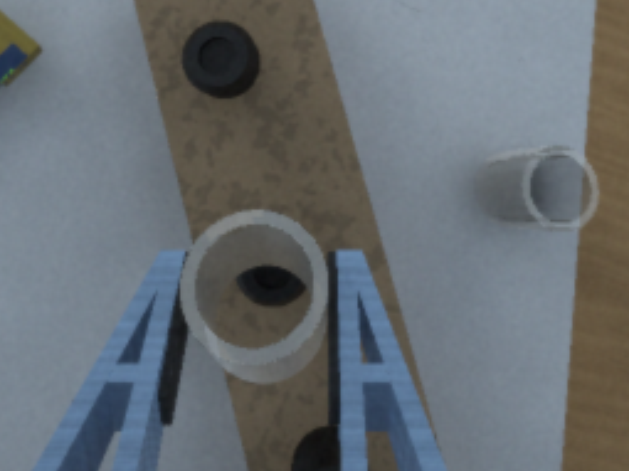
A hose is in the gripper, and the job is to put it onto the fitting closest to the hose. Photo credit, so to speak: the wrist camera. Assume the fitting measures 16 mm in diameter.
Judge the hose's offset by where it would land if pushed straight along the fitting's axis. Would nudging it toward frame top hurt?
No
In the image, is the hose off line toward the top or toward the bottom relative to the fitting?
Toward the bottom
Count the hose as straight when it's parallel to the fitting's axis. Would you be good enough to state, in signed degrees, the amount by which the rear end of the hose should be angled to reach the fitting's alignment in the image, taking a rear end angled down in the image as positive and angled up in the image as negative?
+20°
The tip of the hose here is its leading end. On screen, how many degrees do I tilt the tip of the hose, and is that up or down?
20°, up
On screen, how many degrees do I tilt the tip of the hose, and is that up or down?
20°, up
